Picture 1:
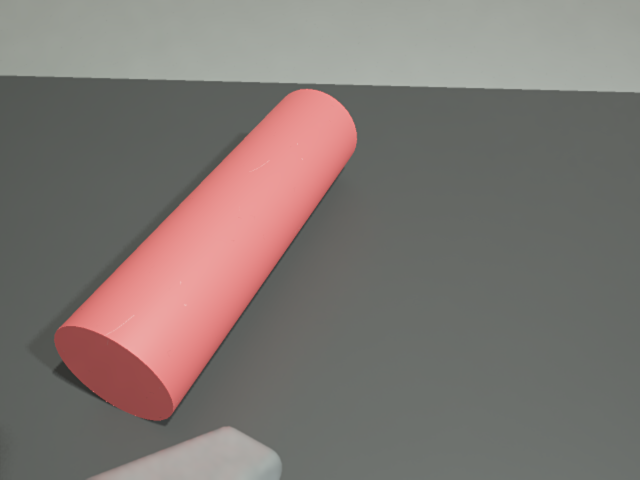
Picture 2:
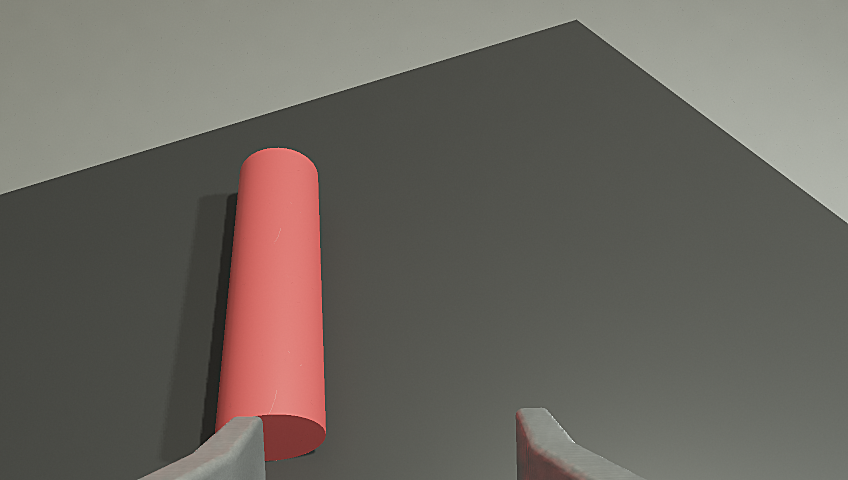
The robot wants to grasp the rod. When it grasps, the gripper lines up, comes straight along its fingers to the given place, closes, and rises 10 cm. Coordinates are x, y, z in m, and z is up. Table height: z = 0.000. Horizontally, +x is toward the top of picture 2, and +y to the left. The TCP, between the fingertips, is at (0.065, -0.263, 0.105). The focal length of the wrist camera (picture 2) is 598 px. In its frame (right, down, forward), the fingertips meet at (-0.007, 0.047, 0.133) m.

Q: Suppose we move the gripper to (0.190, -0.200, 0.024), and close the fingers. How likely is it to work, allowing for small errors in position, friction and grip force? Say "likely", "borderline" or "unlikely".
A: likely

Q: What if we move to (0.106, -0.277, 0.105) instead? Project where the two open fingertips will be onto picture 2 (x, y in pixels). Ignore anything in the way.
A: (341, 306) and (552, 300)
